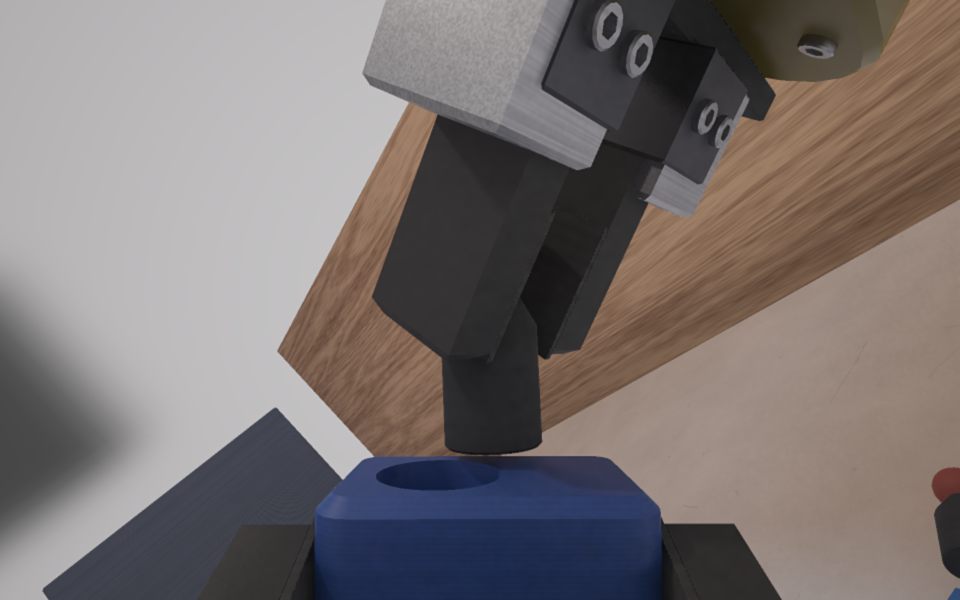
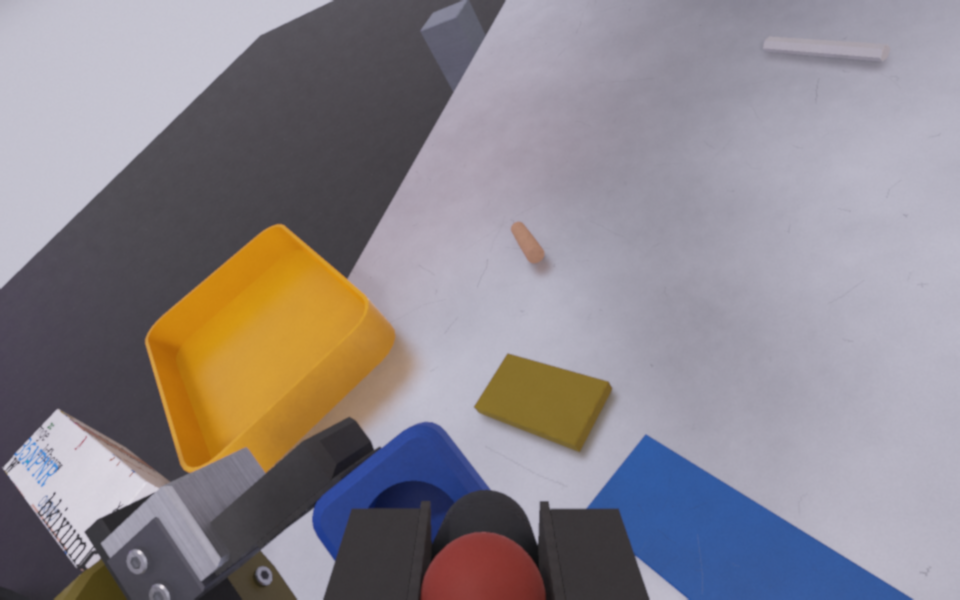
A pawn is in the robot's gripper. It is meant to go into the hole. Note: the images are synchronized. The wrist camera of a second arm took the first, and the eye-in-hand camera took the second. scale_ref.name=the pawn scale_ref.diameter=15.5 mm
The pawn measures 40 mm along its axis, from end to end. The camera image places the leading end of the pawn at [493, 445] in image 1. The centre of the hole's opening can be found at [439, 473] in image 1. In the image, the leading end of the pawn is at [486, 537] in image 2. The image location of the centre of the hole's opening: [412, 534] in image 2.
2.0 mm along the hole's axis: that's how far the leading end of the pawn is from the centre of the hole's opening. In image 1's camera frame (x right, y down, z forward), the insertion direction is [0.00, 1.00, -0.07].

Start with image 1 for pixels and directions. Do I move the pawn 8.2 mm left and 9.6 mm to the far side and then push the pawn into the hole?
No. That move goes the wrong way. Swing the pawn's rear end 2 deg right, pivoting on its leading end. Move the pawn 8.2 mm left and 9.6 mm to the near side. Then push it straight in.
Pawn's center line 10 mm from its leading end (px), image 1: [490, 382]
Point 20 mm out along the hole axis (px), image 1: [439, 332]
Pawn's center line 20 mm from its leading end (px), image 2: [484, 569]
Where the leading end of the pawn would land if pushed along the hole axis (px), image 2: [486, 535]
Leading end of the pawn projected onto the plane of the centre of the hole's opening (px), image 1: [493, 458]
